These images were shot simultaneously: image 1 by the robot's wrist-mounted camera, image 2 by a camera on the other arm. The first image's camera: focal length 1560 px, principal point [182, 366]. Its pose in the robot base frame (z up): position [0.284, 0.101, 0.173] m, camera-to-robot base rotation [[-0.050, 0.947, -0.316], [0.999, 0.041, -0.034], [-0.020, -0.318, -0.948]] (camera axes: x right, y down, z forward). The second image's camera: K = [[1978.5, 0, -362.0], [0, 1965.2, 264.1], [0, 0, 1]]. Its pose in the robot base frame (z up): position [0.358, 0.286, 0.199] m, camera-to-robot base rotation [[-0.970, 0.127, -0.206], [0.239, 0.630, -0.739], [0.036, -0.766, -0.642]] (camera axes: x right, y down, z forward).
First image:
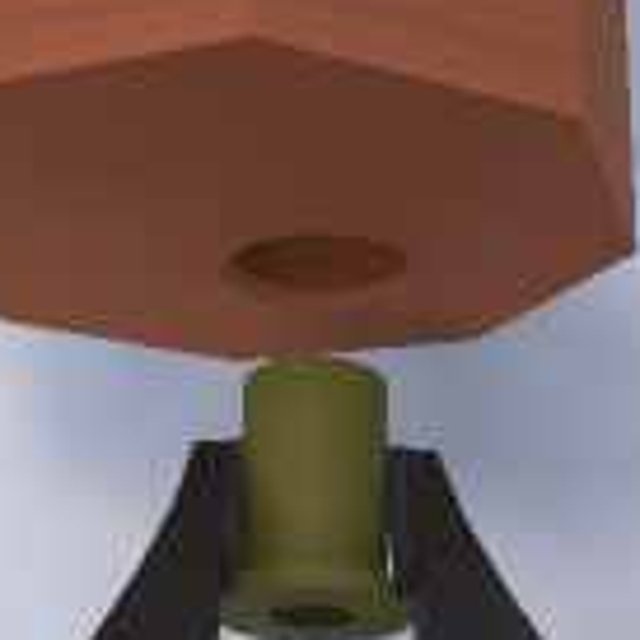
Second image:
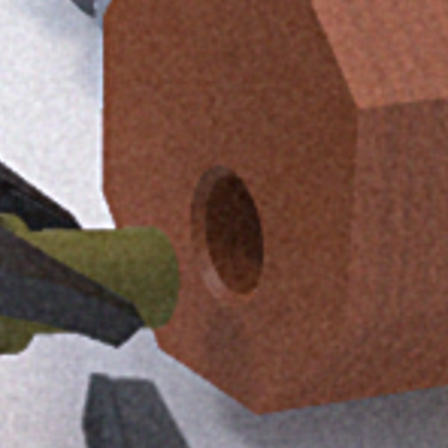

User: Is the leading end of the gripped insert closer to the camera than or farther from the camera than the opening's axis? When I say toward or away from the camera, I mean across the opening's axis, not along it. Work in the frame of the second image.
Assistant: farther

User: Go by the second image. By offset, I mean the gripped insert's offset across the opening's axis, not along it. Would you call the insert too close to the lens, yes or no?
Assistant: No

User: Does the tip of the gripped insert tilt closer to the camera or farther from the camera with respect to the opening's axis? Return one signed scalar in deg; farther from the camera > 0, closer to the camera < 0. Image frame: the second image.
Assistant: 4

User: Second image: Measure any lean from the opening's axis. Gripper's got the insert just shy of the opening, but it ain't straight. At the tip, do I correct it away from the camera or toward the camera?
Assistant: Toward

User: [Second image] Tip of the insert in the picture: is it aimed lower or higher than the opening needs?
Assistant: lower

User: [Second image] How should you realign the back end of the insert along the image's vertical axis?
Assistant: Tilt it down
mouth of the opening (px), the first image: [321, 274]
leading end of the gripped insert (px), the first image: [315, 386]
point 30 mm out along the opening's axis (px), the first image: [314, 588]
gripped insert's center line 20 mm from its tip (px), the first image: [311, 586]
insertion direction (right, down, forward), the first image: [0.05, -0.95, 0.32]
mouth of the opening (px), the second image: [225, 236]
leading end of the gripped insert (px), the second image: [151, 277]
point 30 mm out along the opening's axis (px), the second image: [13, 265]
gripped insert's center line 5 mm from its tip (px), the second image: [118, 279]
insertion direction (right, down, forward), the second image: [0.97, -0.13, 0.21]
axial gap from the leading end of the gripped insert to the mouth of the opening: 9.3 mm
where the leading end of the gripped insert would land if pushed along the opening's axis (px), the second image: [215, 269]
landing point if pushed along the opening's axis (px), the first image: [317, 296]
